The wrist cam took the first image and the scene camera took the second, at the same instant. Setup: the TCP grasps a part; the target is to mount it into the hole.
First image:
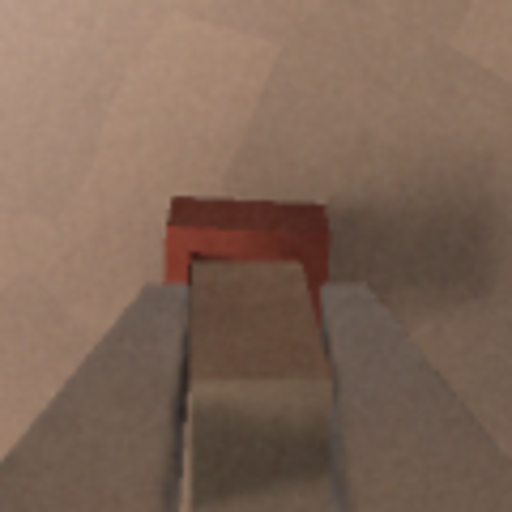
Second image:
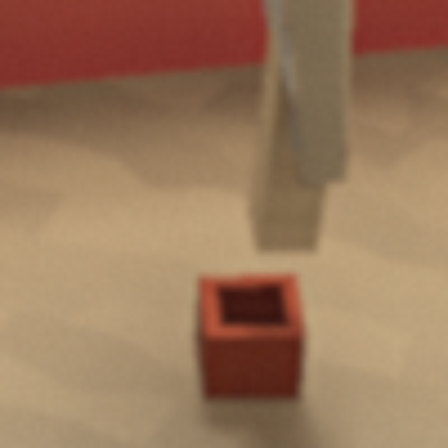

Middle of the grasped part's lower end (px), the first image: (246, 316)
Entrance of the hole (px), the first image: (243, 311)
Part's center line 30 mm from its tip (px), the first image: (258, 423)
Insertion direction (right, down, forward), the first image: [0.00, -0.10, 1.00]
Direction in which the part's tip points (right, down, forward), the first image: [-0.04, -0.05, 1.00]
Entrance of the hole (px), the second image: (252, 304)
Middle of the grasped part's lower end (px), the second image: (281, 232)
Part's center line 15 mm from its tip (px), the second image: (292, 155)
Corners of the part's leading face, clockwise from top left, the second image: (246, 213), (307, 213), (317, 252), (255, 252)
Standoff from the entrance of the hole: 14.0 mm
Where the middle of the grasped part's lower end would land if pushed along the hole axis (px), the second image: (275, 304)
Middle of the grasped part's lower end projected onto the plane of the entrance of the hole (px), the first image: (246, 273)
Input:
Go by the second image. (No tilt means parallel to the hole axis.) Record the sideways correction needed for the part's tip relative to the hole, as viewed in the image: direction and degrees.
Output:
Right, 3°
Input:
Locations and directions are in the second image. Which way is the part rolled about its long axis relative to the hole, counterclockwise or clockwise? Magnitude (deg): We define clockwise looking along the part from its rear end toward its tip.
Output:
Counterclockwise, 3 degrees
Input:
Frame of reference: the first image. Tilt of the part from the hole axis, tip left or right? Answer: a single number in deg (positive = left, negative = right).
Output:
2
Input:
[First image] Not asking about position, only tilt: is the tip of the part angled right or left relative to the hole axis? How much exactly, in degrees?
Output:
Left, 2 degrees
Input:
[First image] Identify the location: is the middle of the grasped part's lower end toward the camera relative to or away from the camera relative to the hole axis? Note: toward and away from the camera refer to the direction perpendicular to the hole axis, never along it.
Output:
Toward
